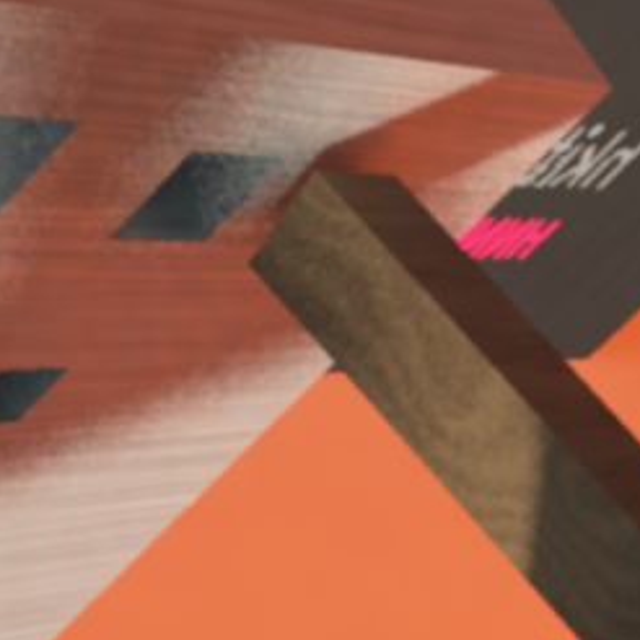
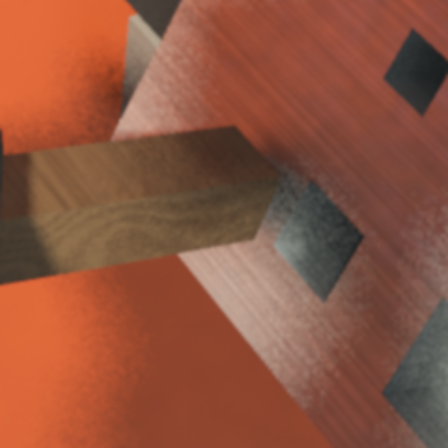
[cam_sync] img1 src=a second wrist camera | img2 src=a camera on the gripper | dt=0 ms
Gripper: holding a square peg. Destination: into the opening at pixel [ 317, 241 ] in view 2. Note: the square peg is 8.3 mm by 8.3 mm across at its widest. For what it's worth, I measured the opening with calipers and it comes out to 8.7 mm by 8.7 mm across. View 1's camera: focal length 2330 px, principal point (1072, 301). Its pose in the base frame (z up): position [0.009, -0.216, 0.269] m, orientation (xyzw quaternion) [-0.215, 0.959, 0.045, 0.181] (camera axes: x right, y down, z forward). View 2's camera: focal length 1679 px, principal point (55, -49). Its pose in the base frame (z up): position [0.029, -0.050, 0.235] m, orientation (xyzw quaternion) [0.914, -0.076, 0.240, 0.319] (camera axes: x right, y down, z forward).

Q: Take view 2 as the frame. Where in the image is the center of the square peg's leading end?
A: (244, 182)
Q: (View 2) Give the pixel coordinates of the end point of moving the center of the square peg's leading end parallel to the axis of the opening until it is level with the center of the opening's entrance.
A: (258, 182)
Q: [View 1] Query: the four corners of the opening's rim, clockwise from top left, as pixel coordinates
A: (191, 150), (286, 157), (205, 241), (107, 239)
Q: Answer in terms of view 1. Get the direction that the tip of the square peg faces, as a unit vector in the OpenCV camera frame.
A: [-0.69, -0.68, 0.26]
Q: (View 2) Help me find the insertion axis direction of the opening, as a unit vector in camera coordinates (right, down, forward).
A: [0.78, 0.08, 0.62]
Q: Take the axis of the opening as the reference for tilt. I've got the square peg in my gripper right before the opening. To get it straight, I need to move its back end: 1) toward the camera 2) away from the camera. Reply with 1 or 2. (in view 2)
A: 1
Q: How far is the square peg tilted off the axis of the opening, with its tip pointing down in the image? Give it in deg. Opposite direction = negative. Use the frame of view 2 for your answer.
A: -6
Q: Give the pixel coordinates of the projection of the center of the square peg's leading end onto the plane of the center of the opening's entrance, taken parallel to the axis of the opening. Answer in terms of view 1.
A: (308, 196)
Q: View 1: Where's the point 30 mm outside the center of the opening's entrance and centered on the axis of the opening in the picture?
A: (444, 572)
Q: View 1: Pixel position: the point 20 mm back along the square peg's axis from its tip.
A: (506, 422)
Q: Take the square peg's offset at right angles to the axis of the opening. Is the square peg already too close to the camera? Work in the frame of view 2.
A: No
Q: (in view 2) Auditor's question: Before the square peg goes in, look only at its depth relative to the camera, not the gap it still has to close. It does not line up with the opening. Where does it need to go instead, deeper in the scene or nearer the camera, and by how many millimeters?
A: Nearer the camera, 7.9 mm
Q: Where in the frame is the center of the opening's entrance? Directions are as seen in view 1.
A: (198, 197)
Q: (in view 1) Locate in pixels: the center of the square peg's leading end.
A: (323, 218)
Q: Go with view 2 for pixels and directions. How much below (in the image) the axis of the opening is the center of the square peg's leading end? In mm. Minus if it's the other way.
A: -6.0
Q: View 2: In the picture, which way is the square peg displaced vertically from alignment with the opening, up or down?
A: Up
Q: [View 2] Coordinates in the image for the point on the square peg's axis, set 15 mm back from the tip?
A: (126, 200)
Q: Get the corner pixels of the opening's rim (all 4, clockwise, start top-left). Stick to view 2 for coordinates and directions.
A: (311, 179), (364, 236), (324, 304), (273, 245)
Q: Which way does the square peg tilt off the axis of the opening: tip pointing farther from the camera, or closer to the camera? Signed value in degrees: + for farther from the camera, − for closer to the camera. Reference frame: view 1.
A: 4
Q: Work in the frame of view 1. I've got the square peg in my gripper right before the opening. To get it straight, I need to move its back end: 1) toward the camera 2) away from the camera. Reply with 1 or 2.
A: 2
